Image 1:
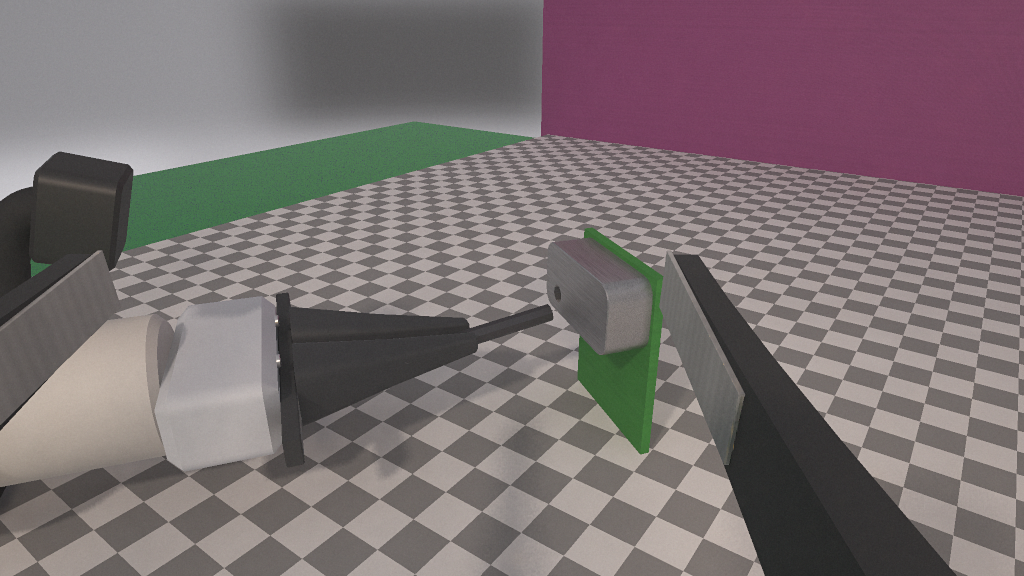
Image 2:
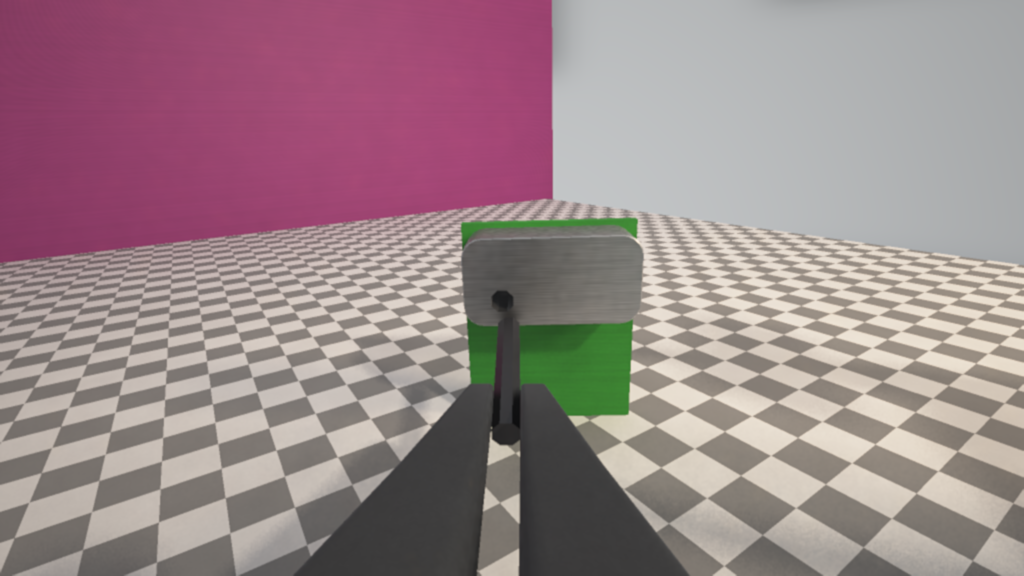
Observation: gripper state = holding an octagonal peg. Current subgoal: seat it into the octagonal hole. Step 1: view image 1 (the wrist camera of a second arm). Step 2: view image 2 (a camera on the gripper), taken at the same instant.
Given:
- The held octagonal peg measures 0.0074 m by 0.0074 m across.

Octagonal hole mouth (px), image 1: (557, 293)
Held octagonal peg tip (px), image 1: (550, 312)
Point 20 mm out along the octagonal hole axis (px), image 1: (516, 299)
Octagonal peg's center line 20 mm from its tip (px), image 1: (509, 324)
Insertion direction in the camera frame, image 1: [0.94, -0.13, 0.30]
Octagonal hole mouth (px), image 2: (502, 301)
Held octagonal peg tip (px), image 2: (508, 326)
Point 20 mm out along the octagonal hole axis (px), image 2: (499, 322)
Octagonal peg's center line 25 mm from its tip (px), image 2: (507, 369)
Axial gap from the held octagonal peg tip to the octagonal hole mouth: 4 mm
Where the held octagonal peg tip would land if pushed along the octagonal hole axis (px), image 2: (509, 322)
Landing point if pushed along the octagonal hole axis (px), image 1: (558, 310)
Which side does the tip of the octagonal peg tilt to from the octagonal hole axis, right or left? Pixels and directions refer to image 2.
Left
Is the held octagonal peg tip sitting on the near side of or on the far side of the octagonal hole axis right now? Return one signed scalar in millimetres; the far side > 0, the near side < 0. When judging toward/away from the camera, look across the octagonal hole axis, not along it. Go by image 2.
7
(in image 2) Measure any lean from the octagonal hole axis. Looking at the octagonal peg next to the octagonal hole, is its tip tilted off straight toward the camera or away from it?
Its tip is tilted off toward the camera.
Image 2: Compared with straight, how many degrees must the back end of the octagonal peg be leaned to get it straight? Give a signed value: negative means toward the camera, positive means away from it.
-9.0°
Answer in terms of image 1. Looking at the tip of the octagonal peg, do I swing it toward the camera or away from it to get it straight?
Away
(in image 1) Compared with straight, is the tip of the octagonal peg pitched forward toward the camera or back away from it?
The tip is pitched forward toward the camera.
